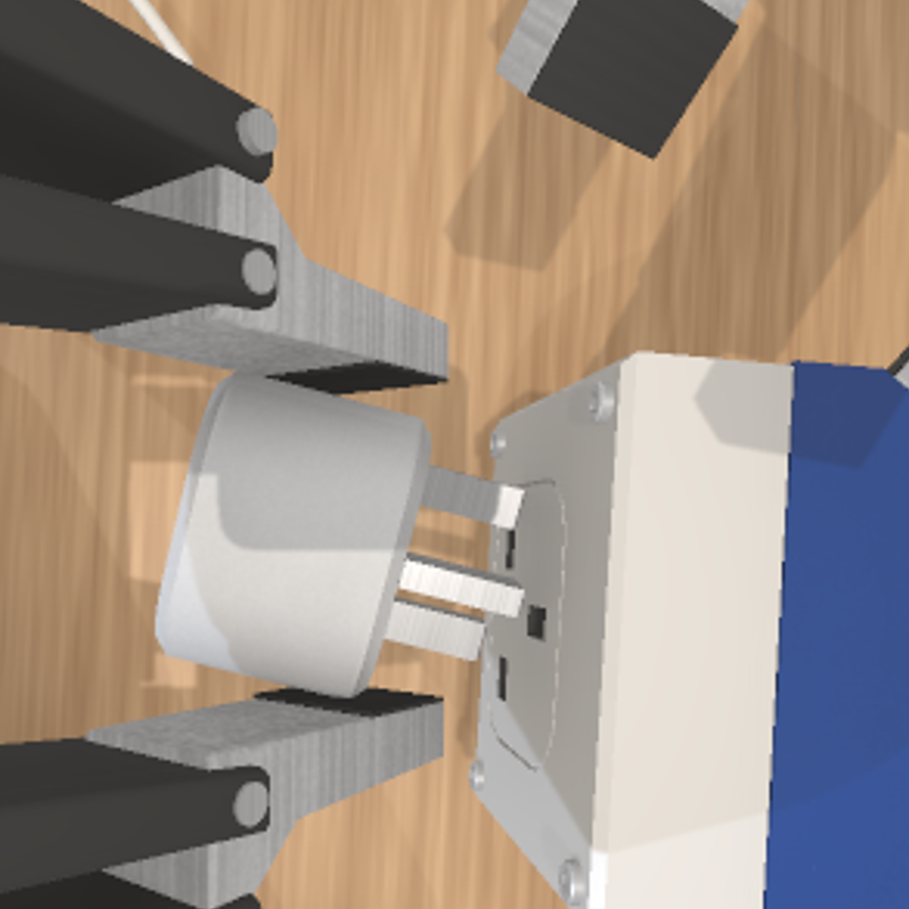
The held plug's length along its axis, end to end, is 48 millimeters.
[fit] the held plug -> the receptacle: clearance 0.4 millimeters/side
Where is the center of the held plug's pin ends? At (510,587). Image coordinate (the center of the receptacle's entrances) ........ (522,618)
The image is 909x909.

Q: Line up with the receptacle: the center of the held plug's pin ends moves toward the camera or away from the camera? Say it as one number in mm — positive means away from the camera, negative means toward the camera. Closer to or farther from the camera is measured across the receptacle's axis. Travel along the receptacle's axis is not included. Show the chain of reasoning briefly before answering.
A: Tip at (510,587), receptacle at (522,618)
Gap along the axis ≈ 4.3 mm
Pushed straight in, it lands at (538,589)
Its miss has a component of 14.7 px toward the camera
Scale that way ≈ 1.88 px/mm
Offset = 14.7 / 1.88 = 7.8 mm
Answer: 7.8

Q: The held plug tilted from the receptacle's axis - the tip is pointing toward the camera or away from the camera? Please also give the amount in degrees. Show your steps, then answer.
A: If it were straight, the held plug would be seen about 75° from end-on
It's seen about 78° from end-on
Its rear end leans 78 - 75 = 3° away from the camera, so its tip points toward the camera
Answer: Toward, 3°

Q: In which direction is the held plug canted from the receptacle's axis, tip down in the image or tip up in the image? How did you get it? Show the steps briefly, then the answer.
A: Tip at (510,587)
30 mm back along its center line: (315,537)
If it were straight, that would be at (309,575)
The difference has a component of 38.5 px up in the image
At about 6.8 px/mm, that's 38.5 / 6.8 = 5.7 mm
Its rear end leans asin(5.7 / 30) = 11° that way, so its tip points down in the image
Answer: Down

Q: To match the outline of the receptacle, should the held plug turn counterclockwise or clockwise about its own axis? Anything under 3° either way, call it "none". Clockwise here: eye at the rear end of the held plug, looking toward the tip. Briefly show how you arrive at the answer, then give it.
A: Across its tip, its midline runs from (484,676) to (536,496)
Matched to the receptacle, that would run from (487,679) to (533,496)
So it's rolled about 10° clockwise
Answer: Counterclockwise

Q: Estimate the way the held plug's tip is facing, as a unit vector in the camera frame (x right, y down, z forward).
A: [0.97, 0.25, 0.05]

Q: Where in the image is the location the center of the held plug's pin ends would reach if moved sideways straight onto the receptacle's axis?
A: (495,616)
